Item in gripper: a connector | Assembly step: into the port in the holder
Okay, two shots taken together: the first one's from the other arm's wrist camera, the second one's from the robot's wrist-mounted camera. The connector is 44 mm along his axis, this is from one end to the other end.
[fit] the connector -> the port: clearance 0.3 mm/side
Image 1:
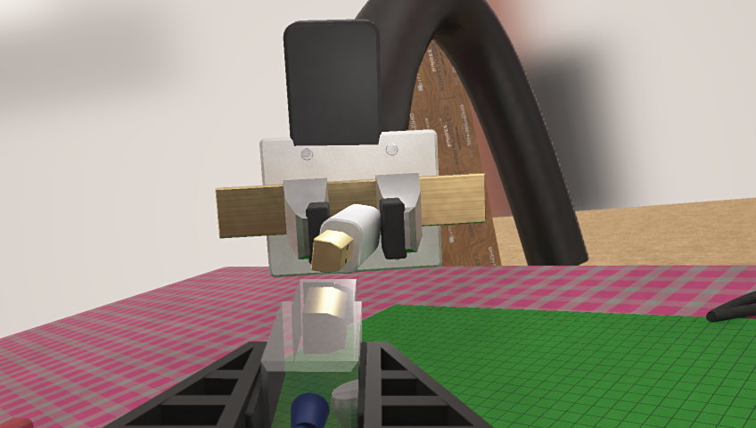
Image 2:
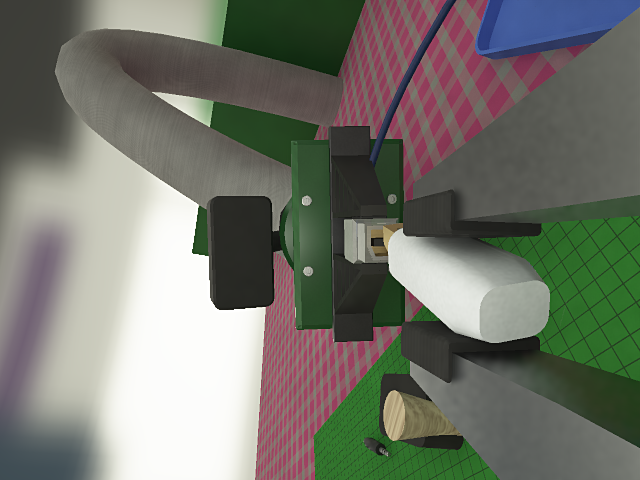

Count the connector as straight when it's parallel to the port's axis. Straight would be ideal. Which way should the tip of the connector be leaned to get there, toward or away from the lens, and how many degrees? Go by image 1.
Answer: Away from the lens, 4°
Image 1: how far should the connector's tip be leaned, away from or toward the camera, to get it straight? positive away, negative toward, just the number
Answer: +4°
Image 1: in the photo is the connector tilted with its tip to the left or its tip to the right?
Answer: left
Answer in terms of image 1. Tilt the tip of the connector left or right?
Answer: Right
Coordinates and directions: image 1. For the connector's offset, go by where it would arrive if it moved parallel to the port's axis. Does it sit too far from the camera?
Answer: No.
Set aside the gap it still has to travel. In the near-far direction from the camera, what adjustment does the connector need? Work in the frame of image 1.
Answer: Move it farther from the camera.
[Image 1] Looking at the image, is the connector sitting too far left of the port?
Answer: Yes
